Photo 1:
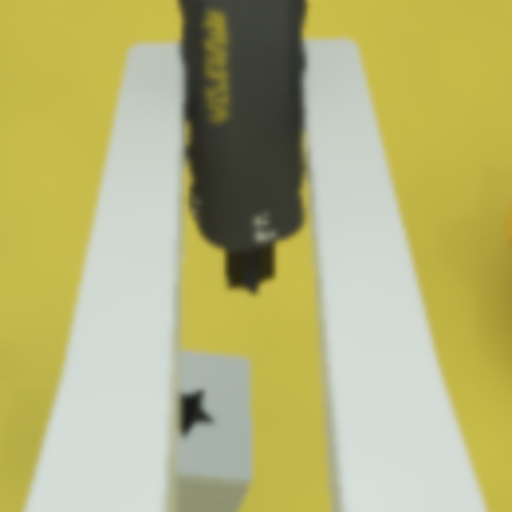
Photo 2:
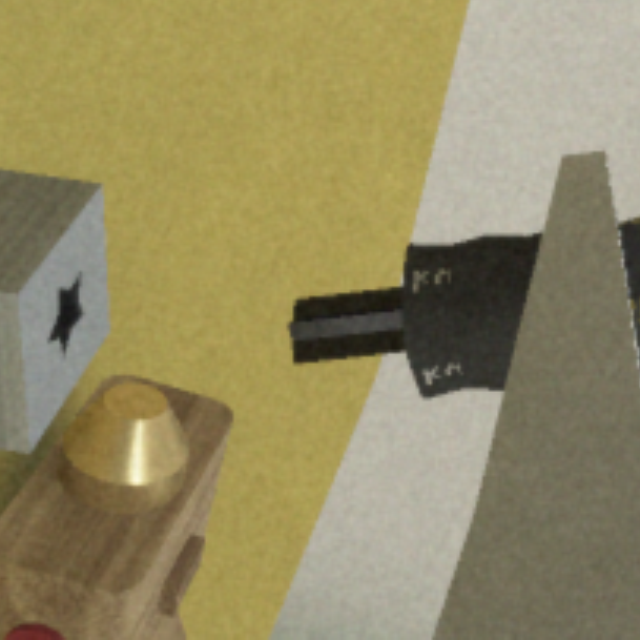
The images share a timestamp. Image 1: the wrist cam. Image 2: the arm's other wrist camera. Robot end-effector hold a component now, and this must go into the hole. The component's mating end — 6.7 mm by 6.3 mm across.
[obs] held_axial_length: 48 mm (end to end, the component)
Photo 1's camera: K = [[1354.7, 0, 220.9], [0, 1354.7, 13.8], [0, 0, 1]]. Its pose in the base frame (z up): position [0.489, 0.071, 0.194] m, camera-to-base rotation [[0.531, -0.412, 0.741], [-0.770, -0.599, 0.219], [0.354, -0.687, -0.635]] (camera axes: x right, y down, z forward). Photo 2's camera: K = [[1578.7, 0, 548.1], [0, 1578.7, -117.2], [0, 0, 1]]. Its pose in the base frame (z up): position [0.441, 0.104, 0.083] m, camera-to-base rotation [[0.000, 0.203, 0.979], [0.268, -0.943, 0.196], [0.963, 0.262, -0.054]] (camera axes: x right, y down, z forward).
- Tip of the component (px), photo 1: (248, 278)
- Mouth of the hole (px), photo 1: (185, 409)
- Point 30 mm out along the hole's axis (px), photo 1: (230, 277)
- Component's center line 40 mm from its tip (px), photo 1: (242, 29)
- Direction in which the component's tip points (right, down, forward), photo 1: [0.03, 0.81, 0.59]
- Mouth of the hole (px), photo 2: (67, 314)
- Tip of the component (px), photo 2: (296, 334)
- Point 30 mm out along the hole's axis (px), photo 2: (368, 360)
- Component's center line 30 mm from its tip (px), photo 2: (591, 300)
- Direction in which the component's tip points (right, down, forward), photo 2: [-0.99, 0.14, 0.09]
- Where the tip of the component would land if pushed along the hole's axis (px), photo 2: (99, 304)
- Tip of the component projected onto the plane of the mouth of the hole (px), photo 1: (216, 367)

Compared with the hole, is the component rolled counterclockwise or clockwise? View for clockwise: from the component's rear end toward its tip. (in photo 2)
Counterclockwise

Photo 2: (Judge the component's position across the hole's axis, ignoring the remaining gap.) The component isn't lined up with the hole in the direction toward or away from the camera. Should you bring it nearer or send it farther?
Nearer

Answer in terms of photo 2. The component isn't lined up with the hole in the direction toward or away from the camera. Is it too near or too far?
Too far

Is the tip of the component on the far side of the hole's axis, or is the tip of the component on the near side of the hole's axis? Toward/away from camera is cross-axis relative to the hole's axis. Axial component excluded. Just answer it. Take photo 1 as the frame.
Far side

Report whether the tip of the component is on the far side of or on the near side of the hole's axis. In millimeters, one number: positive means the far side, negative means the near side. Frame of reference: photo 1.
8
